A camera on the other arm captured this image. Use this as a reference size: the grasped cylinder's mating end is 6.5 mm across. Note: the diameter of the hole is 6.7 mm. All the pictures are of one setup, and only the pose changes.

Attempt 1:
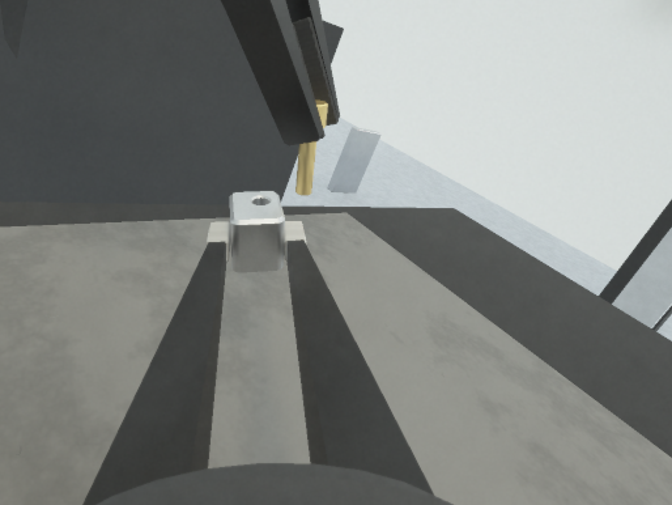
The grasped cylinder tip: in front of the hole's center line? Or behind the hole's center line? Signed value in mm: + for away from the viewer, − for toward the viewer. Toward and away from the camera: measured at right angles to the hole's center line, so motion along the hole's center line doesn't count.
7
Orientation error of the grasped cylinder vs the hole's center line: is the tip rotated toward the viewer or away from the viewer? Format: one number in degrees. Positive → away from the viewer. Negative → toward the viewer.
-5
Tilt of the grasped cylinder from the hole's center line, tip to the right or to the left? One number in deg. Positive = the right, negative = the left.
-2
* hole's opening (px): (260, 200)

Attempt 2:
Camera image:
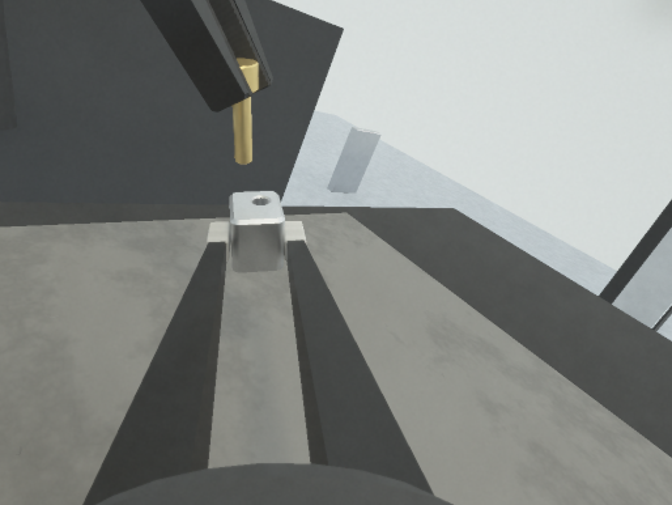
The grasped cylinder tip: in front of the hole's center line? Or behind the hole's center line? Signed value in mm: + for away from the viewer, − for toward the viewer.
3
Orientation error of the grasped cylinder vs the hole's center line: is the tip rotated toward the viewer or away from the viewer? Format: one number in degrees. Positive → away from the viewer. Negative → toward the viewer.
3
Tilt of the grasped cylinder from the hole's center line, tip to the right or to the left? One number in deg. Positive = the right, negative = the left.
1
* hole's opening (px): (260, 200)

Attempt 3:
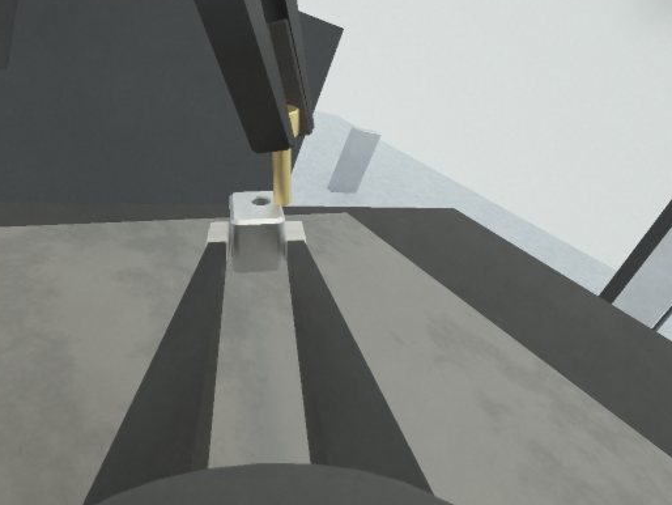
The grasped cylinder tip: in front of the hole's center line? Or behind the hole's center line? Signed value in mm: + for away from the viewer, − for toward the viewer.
-2
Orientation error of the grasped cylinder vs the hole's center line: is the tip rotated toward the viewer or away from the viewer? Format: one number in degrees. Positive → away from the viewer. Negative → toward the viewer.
0
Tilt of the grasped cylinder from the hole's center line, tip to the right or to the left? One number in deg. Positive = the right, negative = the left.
2
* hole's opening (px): (260, 200)

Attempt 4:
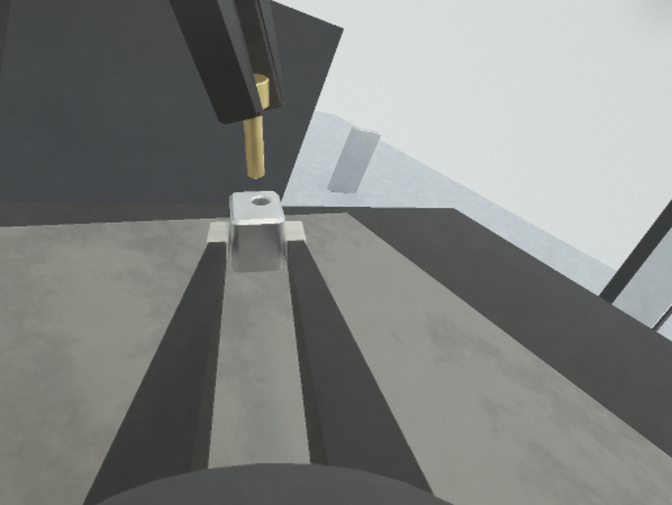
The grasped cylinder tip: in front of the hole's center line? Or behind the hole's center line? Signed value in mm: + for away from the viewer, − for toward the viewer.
0
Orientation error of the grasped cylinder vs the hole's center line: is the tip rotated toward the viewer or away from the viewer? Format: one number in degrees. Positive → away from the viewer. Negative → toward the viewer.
5
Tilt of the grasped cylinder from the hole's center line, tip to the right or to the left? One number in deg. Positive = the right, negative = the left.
3
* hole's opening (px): (260, 200)

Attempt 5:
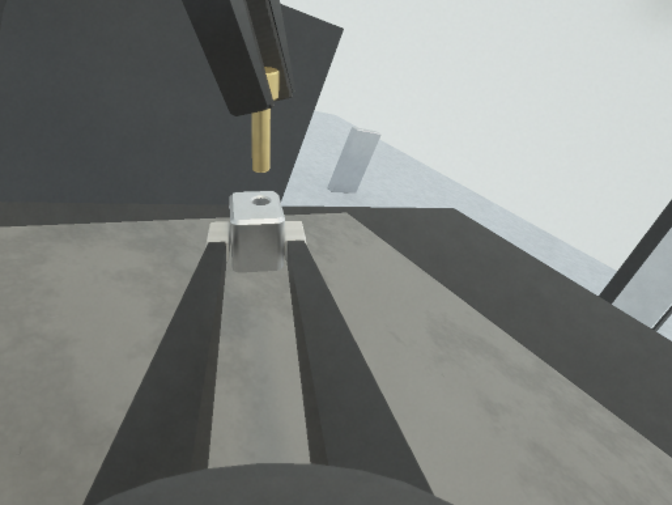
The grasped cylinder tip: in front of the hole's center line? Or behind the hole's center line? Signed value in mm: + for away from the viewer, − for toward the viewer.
0
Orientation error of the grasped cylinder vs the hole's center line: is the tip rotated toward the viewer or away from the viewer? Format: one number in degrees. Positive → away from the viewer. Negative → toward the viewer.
0
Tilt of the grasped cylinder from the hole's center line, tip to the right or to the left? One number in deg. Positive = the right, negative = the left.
0
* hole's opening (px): (260, 200)

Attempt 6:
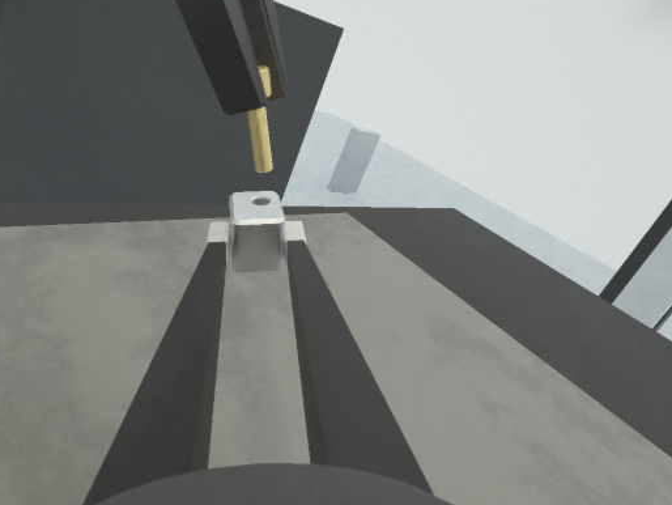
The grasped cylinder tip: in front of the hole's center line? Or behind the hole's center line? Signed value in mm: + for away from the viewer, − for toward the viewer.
-1
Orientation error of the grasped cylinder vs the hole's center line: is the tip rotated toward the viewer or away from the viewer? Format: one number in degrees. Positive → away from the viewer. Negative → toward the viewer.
-2
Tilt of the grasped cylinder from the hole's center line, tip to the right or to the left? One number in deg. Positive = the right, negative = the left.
7
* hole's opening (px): (260, 200)

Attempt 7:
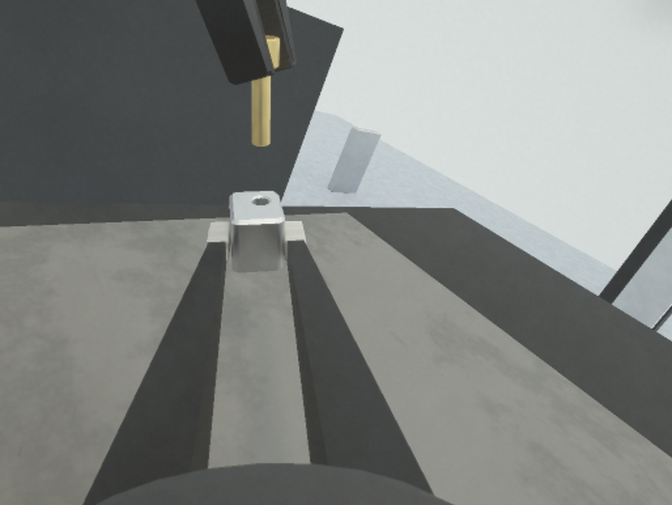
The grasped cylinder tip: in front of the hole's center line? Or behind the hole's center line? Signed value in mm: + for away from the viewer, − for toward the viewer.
0
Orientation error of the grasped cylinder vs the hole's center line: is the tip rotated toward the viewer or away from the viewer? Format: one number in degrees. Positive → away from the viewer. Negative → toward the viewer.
0
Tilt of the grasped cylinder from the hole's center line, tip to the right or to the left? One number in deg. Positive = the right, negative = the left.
0
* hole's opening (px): (260, 200)

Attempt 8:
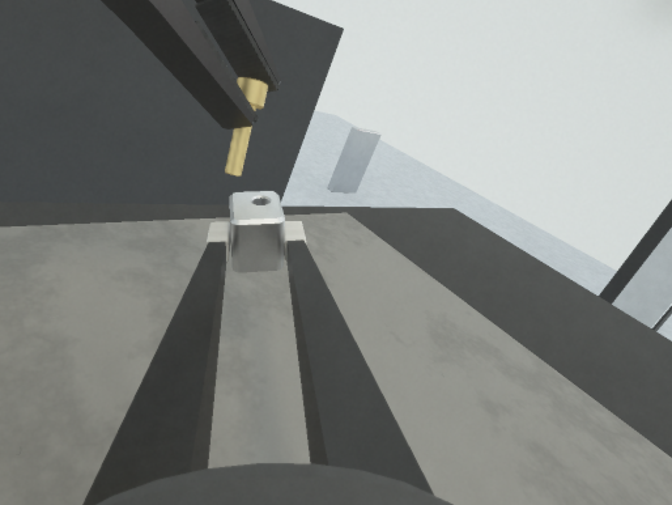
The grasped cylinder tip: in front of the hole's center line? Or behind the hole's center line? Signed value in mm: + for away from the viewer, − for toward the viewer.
5
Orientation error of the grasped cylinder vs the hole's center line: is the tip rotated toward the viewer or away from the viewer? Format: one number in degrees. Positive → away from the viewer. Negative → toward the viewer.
-23
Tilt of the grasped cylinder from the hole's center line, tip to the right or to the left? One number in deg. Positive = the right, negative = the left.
-13
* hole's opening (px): (260, 200)
